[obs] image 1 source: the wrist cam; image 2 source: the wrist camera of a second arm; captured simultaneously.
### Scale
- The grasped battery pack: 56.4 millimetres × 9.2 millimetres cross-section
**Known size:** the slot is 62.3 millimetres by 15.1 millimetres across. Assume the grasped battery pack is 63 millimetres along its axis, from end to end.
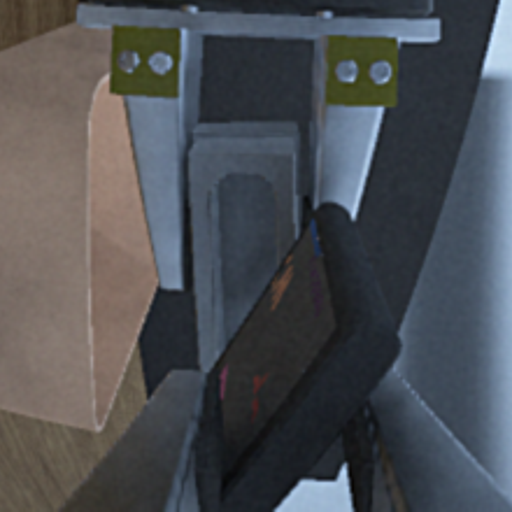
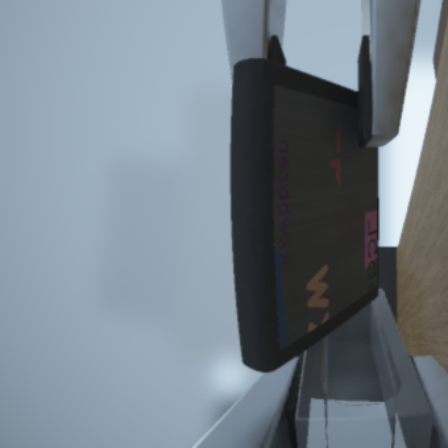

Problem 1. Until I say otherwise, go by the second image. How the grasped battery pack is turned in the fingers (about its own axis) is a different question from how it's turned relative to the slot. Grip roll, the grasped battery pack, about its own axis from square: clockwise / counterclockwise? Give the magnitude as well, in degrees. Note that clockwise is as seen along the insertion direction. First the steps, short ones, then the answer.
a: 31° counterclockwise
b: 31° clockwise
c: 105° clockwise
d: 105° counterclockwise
Across its leading end, its midline runs from [311, 322] to [336, 328]
Square in the fingers, that would run from [309, 325] to [338, 325]
So it's rolled about 31° clockwise
So: b
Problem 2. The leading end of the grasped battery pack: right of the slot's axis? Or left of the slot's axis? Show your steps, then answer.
Leading end at [323, 325], slot at [353, 333]
Gap along the axis ≈ 2.6 mm
Pushed straight in, it lands at [323, 334]
Its miss has a component of 30.1 px left
Scale that way ≈ 3.78 px/mm
Offset = 30.1 / 3.78 = 8.0 mm
So: Left
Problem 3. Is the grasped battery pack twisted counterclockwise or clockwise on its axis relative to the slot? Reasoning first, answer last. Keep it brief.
Across its leading end, its midline runs from [311, 322] to [336, 328]
Matched to the slot, that would run from [309, 325] to [338, 325]
So it's rolled about 31° clockwise
So: Clockwise
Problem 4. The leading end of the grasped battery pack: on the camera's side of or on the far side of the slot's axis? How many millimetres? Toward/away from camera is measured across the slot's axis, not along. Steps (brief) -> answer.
The second image: leading end at [323, 325], slot at [353, 333]
The first image: leading end at [279, 299], slot at [246, 295]
Let g be the gap along the axis, d the offset away from the second image's camera, and s the offset to the right in the second image
s ≈ -8.0 mm
In the second image it looks 2.1 mm out along the axis: 0.89 g + 0.46 d + 0.02 s = 2.1
In the first image it looks 0.2 mm out along the axis: 0.42 g + 0.9 d + 0.1 s = 0.2
Solving: g = 2.6 mm, d = -0.1 mm
So: 0.1 mm to the camera's side
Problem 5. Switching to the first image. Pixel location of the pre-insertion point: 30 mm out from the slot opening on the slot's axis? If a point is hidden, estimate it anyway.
[239, 355]
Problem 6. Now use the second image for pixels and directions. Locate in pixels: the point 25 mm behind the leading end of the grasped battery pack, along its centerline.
[321, 236]
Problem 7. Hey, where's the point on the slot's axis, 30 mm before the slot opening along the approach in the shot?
[353, 226]
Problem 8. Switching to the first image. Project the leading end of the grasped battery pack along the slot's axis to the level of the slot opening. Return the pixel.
[279, 295]
